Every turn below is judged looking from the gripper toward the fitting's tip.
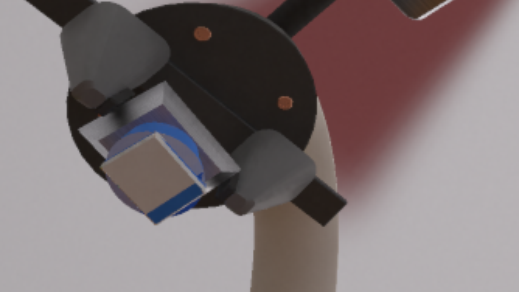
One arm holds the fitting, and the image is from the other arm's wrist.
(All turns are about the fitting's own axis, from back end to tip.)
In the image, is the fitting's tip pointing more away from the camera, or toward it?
Toward
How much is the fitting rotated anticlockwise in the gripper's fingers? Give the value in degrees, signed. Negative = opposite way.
11.4
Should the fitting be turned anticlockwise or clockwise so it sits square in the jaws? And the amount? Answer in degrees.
Clockwise, 11.4 degrees
